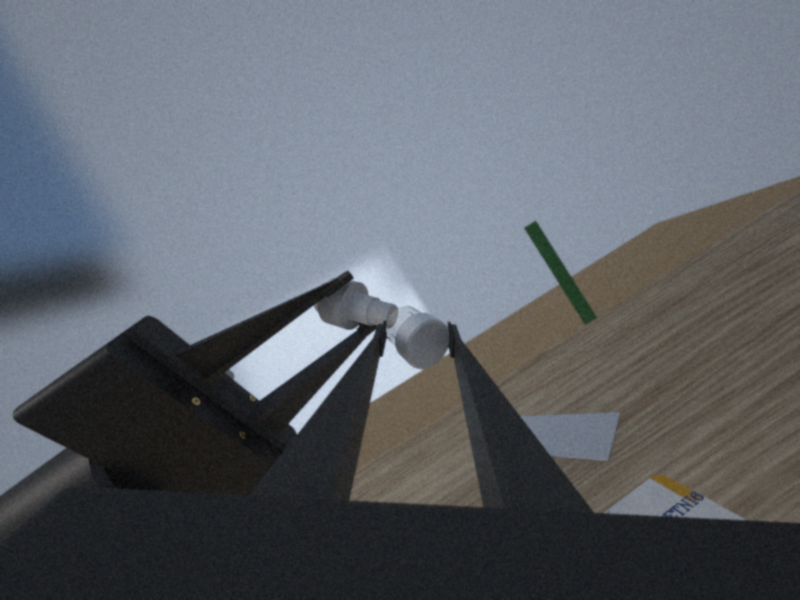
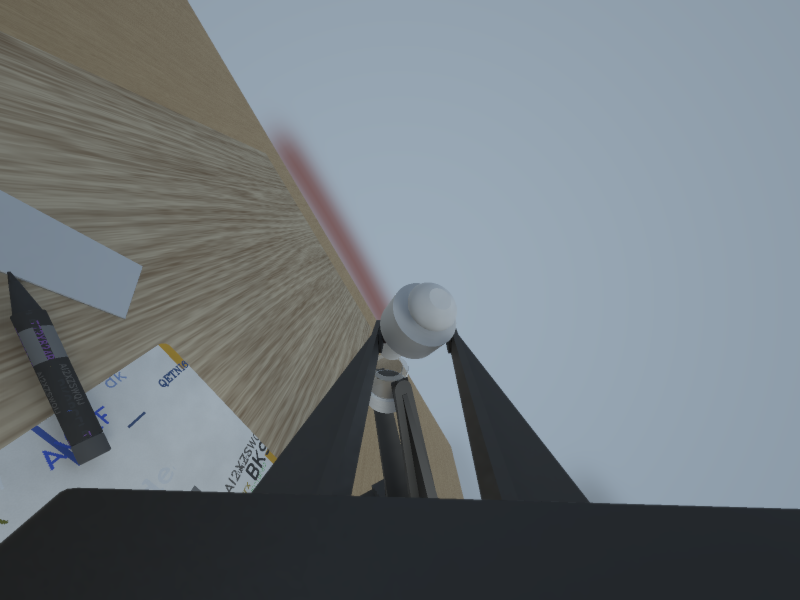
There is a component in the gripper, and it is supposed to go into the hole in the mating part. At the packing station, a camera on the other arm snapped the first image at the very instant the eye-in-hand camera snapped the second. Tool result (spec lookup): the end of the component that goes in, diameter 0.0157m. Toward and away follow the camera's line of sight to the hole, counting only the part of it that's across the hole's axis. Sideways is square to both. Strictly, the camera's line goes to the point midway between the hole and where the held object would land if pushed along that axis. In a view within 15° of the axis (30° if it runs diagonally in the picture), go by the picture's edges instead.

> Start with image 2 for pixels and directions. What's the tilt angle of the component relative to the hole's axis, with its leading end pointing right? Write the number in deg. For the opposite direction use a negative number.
-19

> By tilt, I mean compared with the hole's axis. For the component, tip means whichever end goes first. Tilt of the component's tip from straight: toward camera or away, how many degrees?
Away, 27°

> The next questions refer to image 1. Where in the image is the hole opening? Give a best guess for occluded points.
(403, 325)

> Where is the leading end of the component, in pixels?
(392, 316)

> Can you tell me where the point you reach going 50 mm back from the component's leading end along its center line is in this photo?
(330, 299)

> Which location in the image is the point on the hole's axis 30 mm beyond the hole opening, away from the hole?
(381, 308)

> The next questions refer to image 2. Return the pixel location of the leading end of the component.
(390, 347)

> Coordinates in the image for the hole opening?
(389, 366)

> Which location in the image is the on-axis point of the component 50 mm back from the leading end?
(429, 309)

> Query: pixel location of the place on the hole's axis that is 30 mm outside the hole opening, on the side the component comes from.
(392, 326)

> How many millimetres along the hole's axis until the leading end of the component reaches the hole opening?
15 mm

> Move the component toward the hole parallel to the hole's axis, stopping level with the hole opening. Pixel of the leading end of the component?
(388, 366)

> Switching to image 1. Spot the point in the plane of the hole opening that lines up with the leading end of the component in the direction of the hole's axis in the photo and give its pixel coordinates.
(403, 325)
